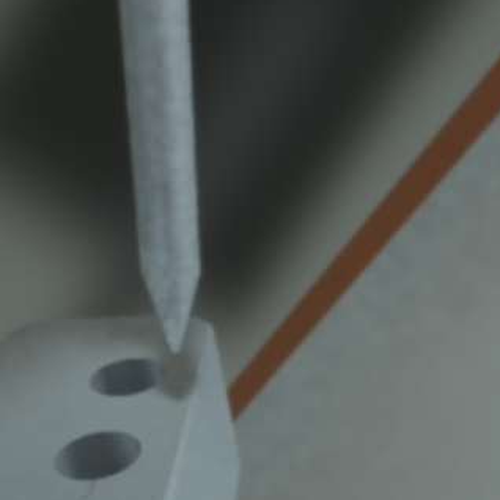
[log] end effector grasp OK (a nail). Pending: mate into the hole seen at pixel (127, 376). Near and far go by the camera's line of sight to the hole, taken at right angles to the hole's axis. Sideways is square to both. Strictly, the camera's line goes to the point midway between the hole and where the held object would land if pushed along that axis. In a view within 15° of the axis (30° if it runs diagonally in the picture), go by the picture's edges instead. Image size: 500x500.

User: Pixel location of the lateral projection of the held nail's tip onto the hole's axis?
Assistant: (110, 318)
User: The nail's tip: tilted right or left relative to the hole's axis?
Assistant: Left
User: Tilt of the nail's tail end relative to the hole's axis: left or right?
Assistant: Right
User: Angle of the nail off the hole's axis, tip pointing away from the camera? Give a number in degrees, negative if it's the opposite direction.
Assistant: -6
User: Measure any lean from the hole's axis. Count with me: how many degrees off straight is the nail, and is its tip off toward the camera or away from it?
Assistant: 6 degrees, toward the camera.
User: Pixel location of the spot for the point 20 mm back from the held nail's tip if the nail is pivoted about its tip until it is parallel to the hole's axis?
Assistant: (113, 94)
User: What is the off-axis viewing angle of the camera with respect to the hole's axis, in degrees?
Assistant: 61 deg
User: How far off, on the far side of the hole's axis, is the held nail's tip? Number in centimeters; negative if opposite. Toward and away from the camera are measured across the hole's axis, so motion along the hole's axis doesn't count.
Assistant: -0.8
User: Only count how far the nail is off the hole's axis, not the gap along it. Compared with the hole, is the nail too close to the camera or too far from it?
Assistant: Too close
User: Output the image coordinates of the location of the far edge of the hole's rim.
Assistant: (124, 359)
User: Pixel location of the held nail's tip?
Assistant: (175, 350)
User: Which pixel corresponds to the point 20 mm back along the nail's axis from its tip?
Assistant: (159, 88)
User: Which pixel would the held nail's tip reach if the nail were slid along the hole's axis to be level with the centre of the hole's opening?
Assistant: (190, 411)
